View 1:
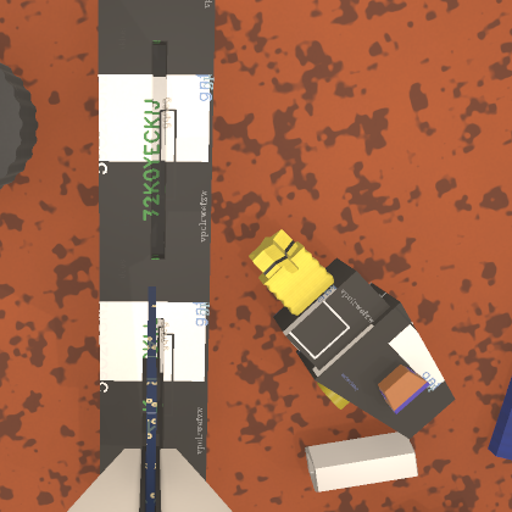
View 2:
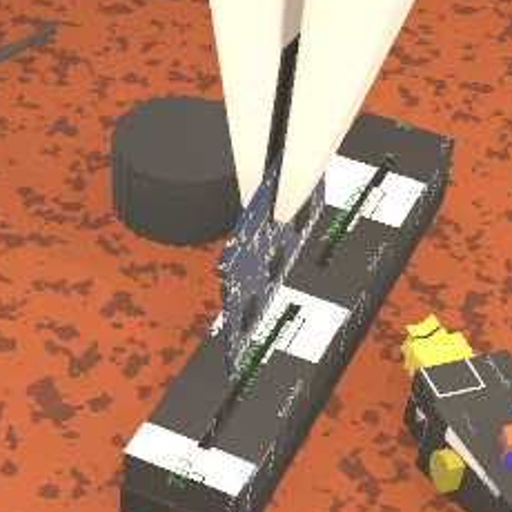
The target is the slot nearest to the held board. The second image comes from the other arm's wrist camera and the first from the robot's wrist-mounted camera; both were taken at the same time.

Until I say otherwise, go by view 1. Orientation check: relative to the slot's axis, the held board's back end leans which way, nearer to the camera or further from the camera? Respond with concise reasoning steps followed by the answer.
If it were straight, the held board would be seen about 22° from end-on
It's seen about 37° from end-on
Its back end leans 37 - 22 = 15° further from the camera, so its leading end points nearer to the camera
So: further

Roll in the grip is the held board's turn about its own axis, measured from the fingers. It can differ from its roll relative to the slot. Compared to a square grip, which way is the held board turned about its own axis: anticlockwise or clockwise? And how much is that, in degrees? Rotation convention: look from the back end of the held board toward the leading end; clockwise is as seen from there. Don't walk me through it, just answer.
0 degrees

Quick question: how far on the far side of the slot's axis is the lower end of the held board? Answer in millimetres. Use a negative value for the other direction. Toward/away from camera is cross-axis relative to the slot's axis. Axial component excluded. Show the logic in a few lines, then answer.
View 1: leading end at [150, 383], slot at [156, 418]
View 2: leading end at [277, 286], slot at [251, 372]
Let g be the gap along the axis, d the offset away from view 1's camera, and s the offset to the right in view 1
s ≈ -1.4 mm
In view 1 it looks -7.7 mm out along the axis: 0.42 g + 0.91 d + 0.01 s = -7.7
In view 2 it looks 19.6 mm out along the axis: 0.71 g - 0.66 d - 0.23 s = 19.6
Solving: g = 13.5 mm, d = -14.7 mm
So: -14.7

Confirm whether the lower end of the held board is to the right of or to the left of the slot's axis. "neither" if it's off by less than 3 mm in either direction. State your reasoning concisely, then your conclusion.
Leading end at [150, 383], slot at [156, 418]
Gap along the axis ≈ 13.4 mm
Pushed straight in, it lands at [151, 362]
Its miss has a component of 5.6 px to the left
Scale that way ≈ 3.95 px/mm
Offset = 5.6 / 3.95 = 1.4 mm
So: neither
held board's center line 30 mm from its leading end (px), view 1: [150, 482]
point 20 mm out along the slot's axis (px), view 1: [157, 457]
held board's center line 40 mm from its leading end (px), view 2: [276, 166]
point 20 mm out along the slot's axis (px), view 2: [259, 306]
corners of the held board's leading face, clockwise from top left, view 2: [317, 205], [323, 207], [234, 373], [227, 371]
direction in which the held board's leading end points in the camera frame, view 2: [0.05, 0.43, 0.90]
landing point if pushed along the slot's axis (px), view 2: [271, 330]

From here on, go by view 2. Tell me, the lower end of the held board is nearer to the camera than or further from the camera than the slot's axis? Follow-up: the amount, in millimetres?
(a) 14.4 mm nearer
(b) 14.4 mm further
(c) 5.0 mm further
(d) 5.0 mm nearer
b

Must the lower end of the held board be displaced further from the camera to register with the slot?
no

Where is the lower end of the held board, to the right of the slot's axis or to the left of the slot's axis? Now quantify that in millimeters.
right, 3.4 mm

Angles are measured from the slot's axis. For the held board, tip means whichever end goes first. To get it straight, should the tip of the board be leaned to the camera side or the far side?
Lean it 14° to the camera side.

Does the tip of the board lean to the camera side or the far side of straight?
It leans to the far side, by 14°.
